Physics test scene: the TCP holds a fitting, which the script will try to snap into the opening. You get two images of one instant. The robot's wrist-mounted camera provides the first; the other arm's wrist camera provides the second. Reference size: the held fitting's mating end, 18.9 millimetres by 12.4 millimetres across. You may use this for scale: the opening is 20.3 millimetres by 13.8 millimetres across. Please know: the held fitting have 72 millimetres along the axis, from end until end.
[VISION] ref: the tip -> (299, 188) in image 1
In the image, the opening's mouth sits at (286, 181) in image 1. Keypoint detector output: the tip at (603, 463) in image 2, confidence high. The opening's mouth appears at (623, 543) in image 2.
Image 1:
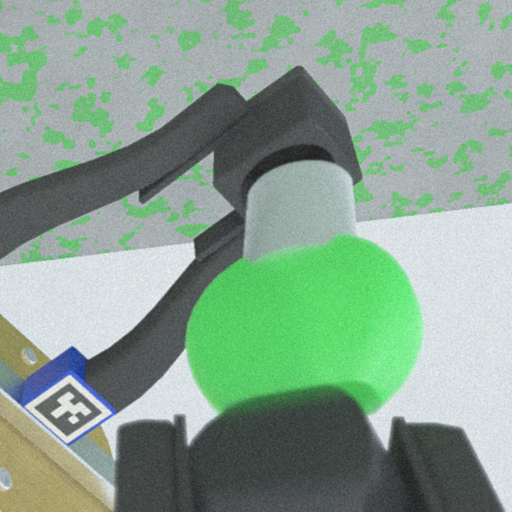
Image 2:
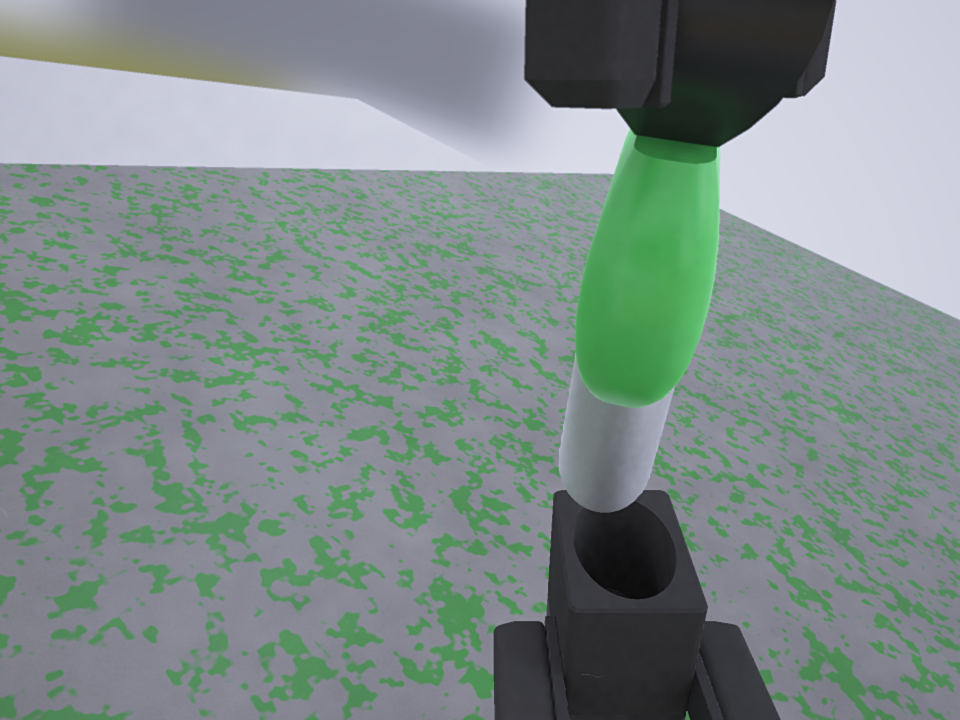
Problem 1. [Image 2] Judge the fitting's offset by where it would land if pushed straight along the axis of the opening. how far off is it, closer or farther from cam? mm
farther, 3 mm
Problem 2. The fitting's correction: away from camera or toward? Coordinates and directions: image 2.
Toward the camera.
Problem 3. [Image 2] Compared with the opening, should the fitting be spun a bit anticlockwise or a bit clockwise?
anticlockwise
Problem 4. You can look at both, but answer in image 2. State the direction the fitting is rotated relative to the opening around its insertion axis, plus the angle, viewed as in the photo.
clockwise, 15°
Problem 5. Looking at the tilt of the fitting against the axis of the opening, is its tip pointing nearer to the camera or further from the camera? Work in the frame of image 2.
further
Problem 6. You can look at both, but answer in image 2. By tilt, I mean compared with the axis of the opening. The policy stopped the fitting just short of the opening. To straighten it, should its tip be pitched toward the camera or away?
Its tip should be pitched toward the camera.
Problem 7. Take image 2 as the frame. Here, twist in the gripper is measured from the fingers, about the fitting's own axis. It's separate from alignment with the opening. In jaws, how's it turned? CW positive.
-28°
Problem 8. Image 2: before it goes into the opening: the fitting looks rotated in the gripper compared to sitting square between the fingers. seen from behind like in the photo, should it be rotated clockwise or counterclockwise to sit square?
clockwise
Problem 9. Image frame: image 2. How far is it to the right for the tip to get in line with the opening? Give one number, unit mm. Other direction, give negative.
4
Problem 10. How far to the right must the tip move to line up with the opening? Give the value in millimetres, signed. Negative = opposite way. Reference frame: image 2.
4
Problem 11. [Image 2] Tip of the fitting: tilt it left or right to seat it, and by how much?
Right by 5°
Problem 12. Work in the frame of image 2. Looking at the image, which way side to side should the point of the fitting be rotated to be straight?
Right
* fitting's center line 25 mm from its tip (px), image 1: (299, 290)
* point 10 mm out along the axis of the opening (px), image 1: (290, 209)
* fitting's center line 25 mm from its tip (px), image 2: (638, 307)
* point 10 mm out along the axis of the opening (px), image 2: (630, 485)
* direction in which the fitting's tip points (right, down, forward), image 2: [-0.06, 0.80, 0.59]
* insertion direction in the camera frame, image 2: [0.00, 0.88, 0.48]
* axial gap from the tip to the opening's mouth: 10 mm
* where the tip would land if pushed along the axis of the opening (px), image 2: (598, 523)
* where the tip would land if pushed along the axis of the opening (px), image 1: (294, 160)
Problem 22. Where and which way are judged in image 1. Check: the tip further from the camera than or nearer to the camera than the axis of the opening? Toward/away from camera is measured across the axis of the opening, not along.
nearer
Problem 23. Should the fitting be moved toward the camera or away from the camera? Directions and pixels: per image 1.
away from the camera
